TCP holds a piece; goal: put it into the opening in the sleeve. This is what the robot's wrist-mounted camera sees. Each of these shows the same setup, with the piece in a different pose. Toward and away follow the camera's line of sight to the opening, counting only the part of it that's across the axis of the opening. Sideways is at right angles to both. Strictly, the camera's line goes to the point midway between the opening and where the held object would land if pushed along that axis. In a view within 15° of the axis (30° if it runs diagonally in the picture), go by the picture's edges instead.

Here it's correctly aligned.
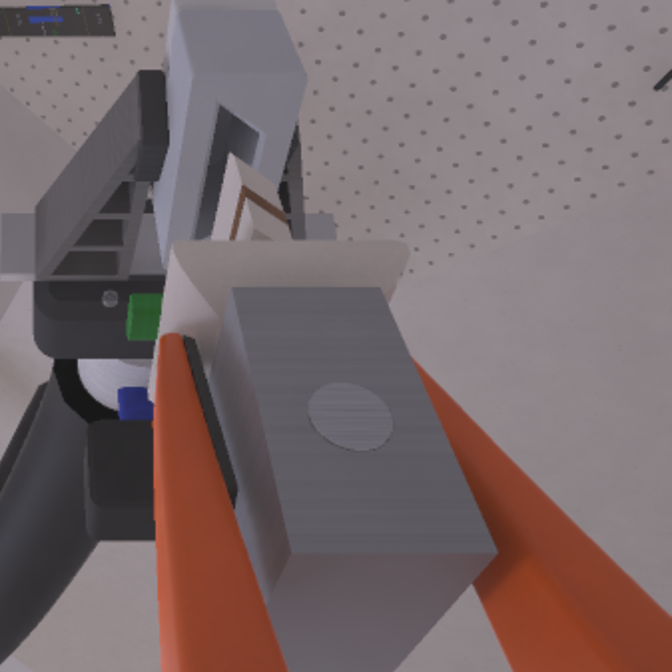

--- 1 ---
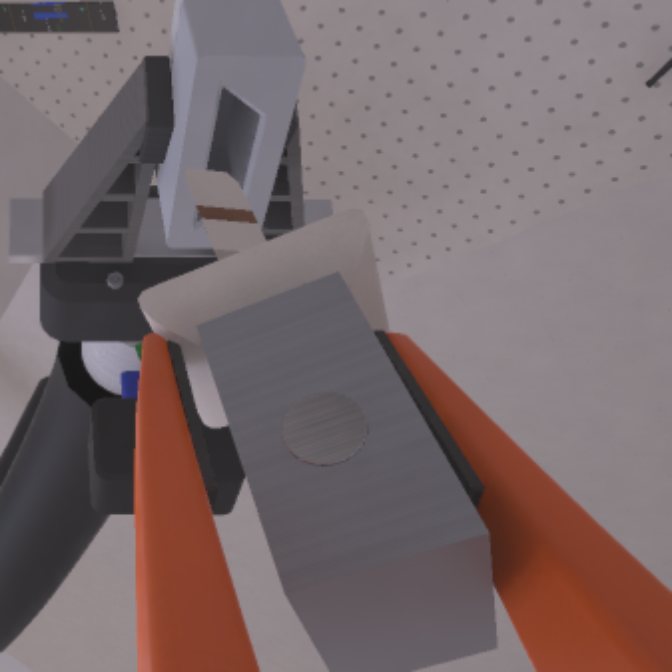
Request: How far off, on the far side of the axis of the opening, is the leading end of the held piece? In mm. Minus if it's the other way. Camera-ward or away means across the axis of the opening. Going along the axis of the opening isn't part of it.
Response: -3

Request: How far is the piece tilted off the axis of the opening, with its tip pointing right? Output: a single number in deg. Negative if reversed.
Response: -7

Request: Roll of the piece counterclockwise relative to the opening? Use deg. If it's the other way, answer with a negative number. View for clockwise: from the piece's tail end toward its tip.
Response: 25

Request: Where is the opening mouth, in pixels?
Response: (229, 162)

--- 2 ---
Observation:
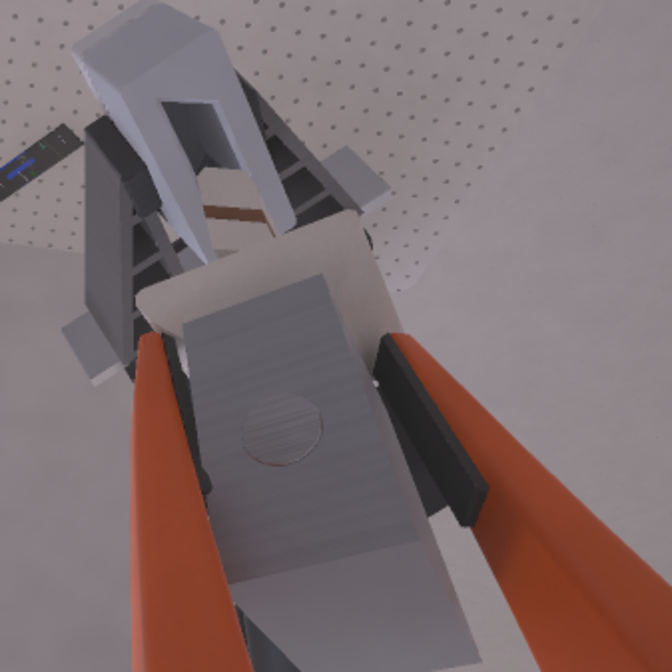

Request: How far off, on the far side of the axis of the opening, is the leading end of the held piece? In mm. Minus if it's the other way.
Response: 6

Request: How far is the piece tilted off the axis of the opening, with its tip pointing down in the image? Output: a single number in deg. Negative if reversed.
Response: -21

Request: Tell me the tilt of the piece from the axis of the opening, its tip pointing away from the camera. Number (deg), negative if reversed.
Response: 1

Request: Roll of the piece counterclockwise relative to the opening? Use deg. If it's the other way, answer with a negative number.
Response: 3

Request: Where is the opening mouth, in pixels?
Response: (215, 162)

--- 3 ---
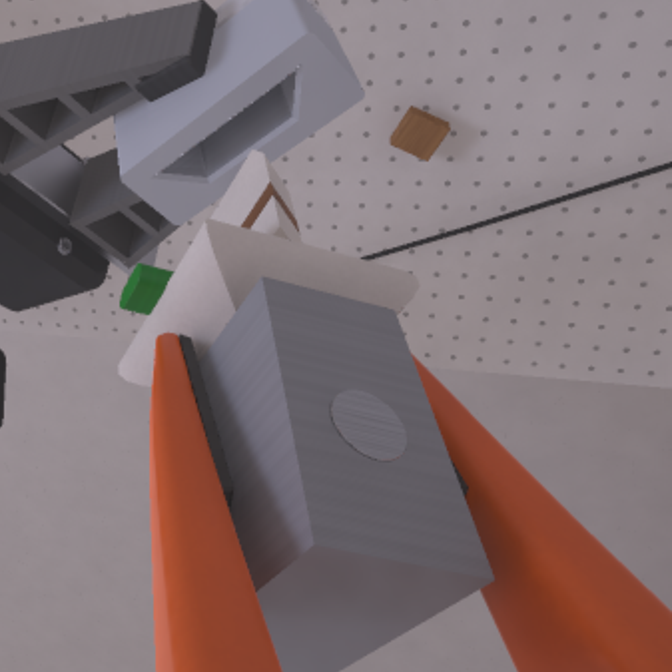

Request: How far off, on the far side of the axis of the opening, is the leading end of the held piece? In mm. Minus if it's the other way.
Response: -2

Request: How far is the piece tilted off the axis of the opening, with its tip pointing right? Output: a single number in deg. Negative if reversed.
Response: 3

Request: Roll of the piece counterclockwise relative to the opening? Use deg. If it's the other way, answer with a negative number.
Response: 27

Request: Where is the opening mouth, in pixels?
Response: (237, 139)

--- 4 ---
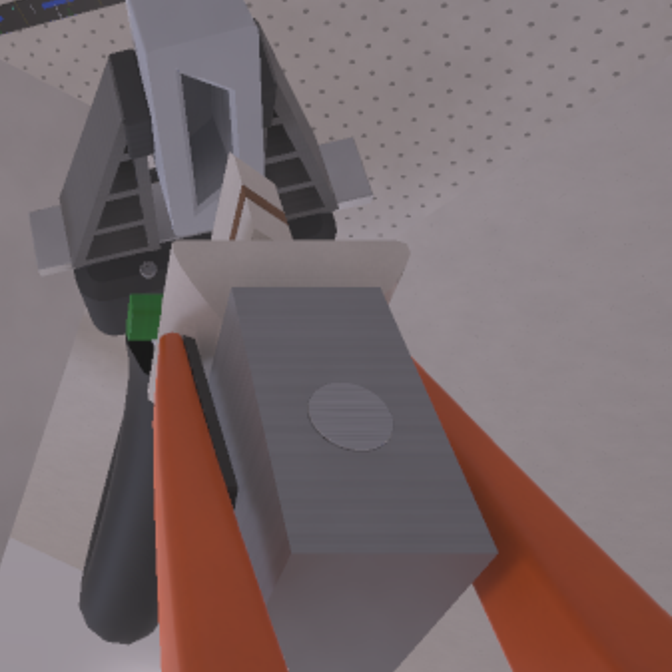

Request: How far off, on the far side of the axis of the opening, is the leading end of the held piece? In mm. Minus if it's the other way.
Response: 3

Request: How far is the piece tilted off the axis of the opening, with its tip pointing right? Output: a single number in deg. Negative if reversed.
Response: 3

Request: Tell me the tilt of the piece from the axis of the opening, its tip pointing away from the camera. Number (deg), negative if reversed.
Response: 3

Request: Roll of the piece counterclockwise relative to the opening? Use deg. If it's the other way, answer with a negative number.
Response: -14

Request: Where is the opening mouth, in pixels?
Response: (211, 142)

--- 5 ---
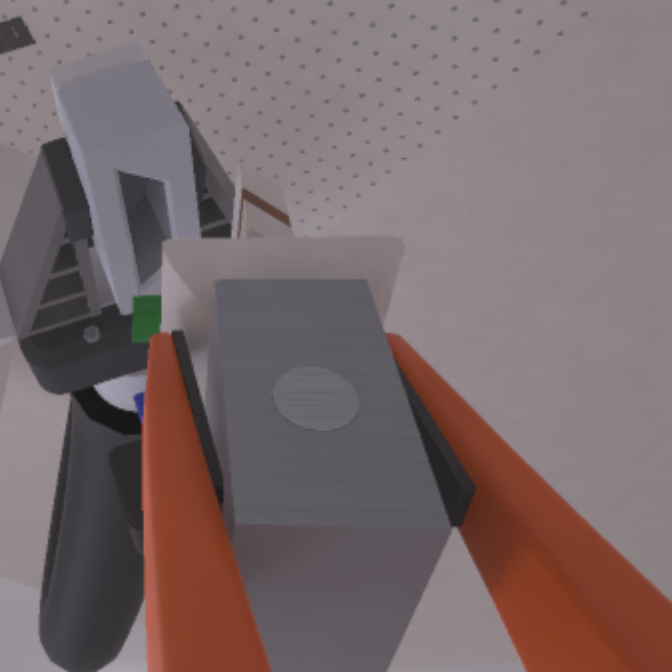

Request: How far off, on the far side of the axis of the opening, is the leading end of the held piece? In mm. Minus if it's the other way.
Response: -2

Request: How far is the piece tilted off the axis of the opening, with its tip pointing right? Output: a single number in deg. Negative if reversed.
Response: 13

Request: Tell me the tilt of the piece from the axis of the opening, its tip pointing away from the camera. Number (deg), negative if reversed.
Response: 11

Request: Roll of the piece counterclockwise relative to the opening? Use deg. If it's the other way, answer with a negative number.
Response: -8

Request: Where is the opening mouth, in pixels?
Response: (151, 229)

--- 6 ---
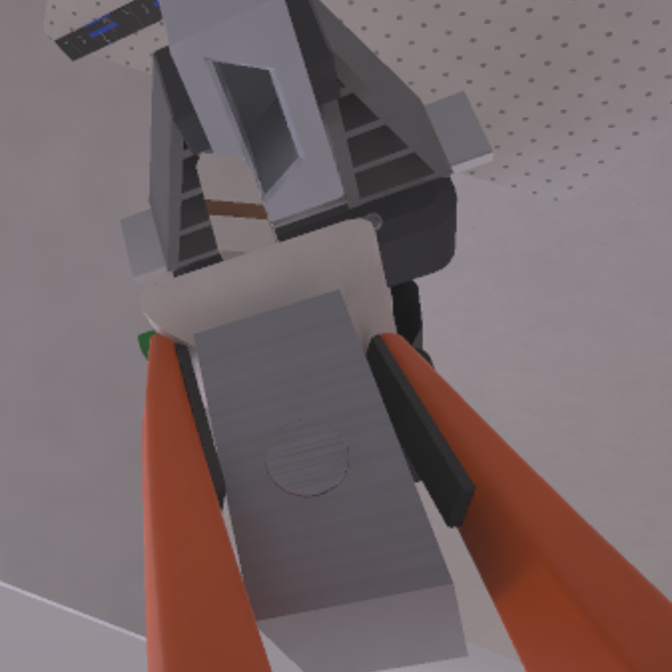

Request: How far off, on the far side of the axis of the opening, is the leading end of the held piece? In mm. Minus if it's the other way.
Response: 4

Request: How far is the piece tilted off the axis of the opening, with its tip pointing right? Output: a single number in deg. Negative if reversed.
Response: -1

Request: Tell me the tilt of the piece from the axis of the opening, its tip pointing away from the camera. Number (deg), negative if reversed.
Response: -8

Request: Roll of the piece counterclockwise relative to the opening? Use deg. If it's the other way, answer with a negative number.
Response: -1

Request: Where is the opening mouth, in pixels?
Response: (263, 126)

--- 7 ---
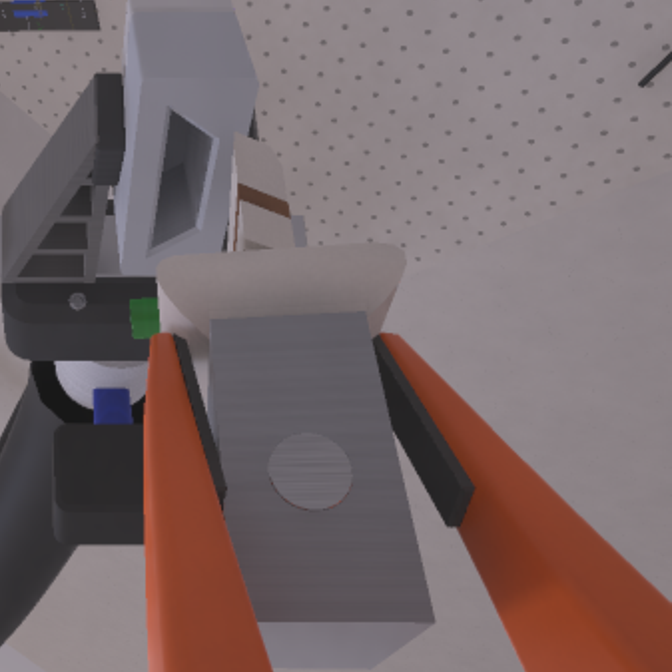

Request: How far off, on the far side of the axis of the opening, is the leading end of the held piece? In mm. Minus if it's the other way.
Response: -3

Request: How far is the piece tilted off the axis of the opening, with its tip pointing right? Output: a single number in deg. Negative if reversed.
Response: 6

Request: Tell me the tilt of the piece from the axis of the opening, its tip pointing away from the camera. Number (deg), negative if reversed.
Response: -11

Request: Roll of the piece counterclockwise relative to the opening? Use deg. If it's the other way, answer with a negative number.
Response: 9

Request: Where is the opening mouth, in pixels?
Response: (182, 187)
